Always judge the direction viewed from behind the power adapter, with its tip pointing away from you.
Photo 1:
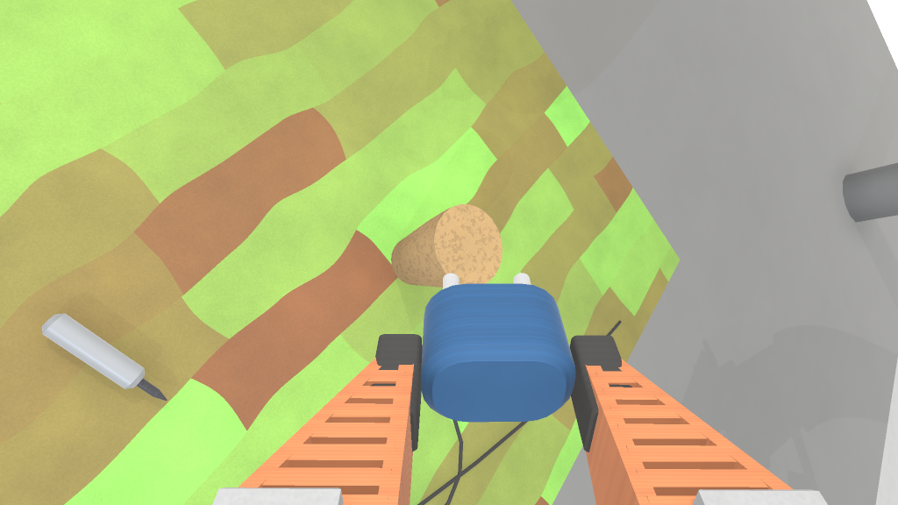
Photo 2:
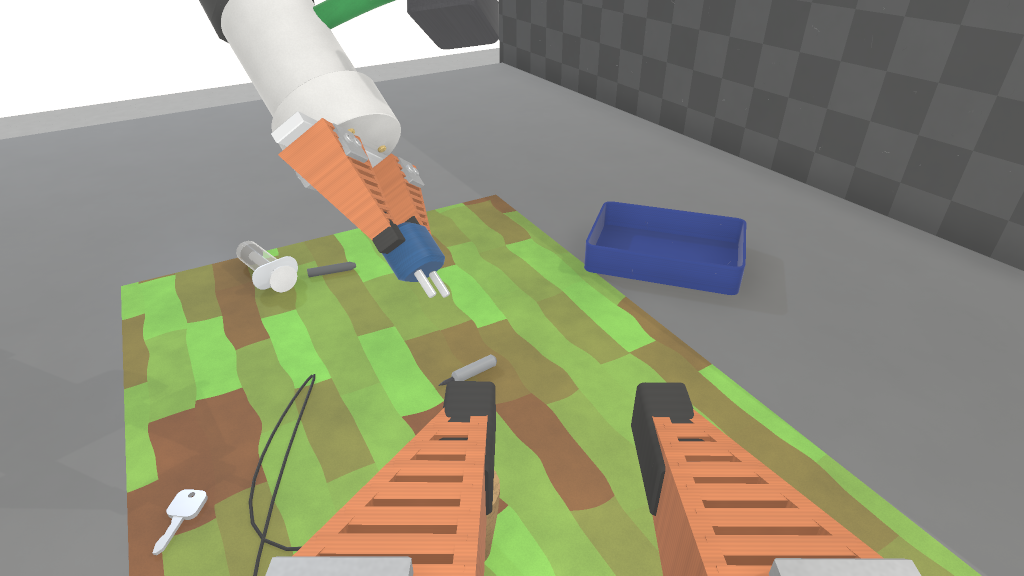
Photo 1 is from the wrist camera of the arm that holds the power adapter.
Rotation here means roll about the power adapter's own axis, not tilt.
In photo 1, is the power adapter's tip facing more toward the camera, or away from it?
Away
